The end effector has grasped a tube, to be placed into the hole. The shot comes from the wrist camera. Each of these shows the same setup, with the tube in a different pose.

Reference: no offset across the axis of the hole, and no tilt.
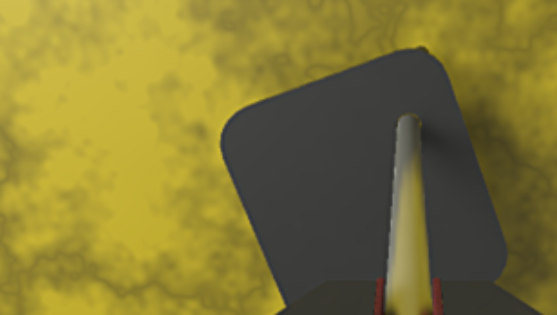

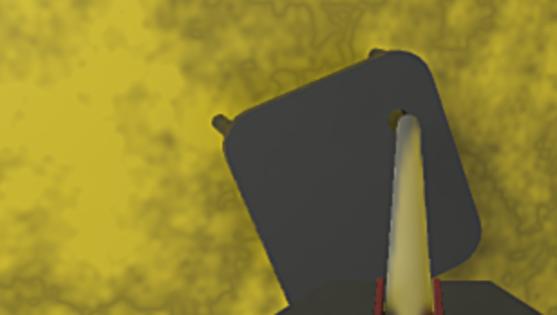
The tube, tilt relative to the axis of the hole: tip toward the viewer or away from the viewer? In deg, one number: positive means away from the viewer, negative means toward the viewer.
19

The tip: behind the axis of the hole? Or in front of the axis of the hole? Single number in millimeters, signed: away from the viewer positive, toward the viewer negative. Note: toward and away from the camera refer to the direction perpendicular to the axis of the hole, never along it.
-6.2

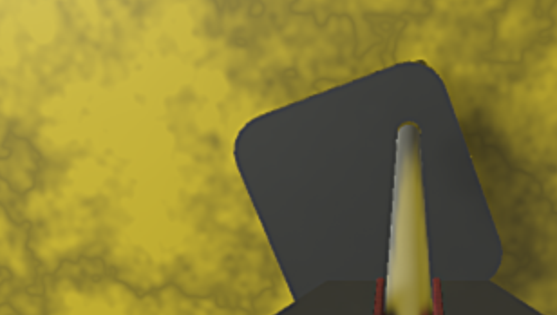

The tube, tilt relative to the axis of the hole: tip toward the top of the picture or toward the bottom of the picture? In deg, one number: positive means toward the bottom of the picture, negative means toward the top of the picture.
0

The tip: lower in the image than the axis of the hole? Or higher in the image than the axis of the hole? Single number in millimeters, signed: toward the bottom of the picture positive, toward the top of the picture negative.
-2.2

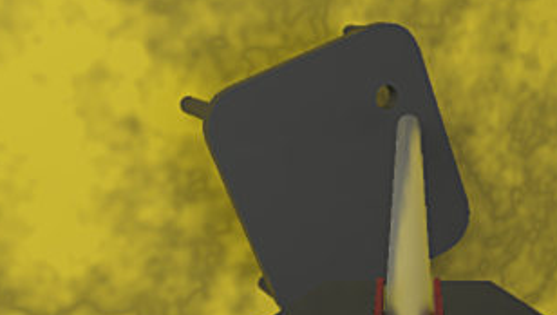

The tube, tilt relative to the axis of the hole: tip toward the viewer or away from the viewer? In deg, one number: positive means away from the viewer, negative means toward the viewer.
28

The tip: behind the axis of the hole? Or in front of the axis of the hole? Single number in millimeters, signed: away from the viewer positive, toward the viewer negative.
2.2

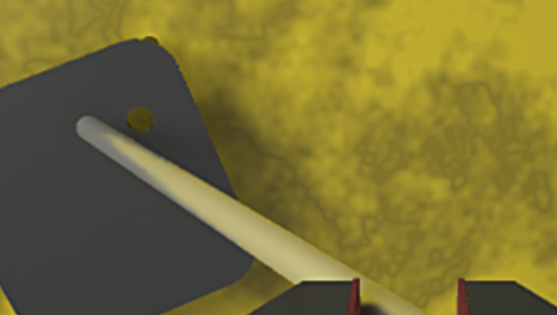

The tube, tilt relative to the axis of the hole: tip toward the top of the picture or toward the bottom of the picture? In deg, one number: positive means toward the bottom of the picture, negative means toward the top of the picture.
-1

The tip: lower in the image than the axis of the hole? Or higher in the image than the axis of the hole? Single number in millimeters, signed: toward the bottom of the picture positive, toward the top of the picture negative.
0.1

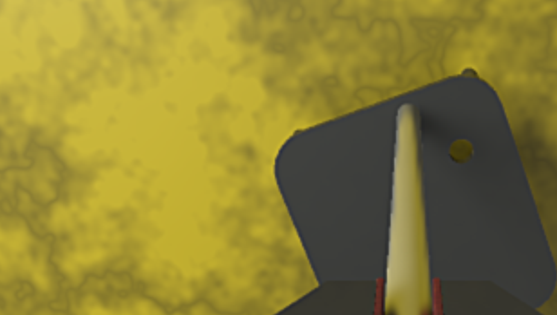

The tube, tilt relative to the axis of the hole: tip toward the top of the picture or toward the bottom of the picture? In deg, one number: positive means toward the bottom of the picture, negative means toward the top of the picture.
0

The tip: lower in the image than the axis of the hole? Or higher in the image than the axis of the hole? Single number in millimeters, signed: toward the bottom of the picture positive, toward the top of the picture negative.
-9.9
